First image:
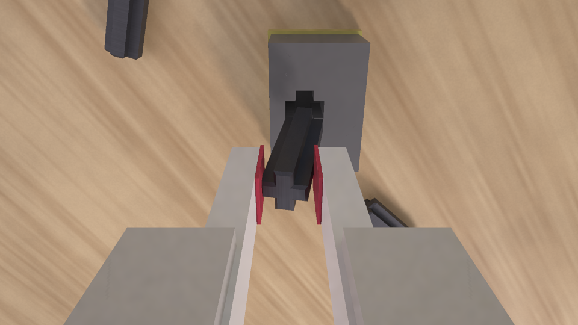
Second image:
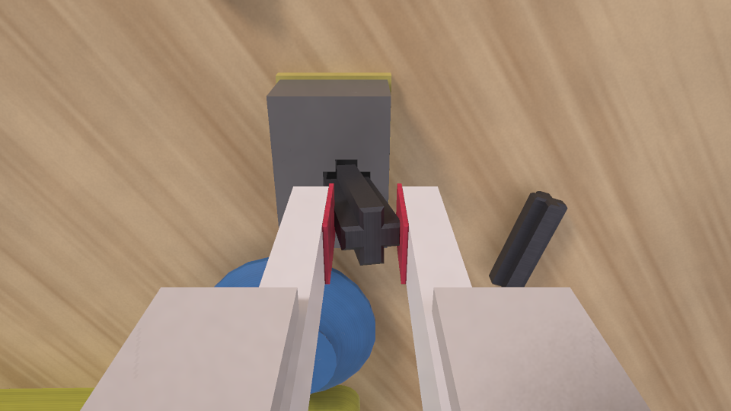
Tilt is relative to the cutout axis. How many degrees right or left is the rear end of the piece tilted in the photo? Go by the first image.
11° left.
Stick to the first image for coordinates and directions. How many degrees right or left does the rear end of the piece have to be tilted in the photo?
11° right.
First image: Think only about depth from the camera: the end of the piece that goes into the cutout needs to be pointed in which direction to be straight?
Away from the camera
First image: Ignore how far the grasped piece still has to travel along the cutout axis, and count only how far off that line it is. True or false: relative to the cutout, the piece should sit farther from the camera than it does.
False
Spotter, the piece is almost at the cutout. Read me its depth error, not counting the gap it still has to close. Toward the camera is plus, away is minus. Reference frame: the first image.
-2.1 mm
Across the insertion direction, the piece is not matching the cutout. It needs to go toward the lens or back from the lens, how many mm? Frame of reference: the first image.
Toward the lens, 2.1 mm.
